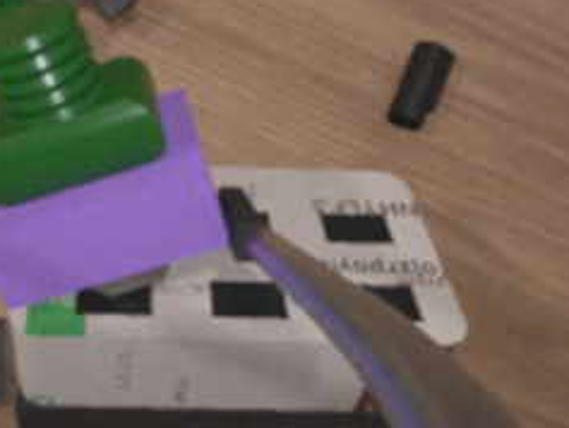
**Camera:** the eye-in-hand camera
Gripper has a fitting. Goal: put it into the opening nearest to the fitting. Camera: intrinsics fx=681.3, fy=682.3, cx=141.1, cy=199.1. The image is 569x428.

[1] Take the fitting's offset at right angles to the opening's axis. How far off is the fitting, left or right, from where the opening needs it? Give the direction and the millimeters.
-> 5.5 mm right
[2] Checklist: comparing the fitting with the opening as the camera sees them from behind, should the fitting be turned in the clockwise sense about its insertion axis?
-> Yes
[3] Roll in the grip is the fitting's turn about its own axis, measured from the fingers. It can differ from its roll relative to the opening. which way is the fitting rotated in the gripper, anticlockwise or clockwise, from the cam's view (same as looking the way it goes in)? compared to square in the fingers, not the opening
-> anticlockwise
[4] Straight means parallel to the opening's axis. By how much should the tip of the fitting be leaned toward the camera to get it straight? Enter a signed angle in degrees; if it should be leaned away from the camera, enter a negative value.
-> -5°
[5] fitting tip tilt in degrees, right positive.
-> 20
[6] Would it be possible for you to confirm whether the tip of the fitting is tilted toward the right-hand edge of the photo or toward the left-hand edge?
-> It is tilted toward the right-hand edge.
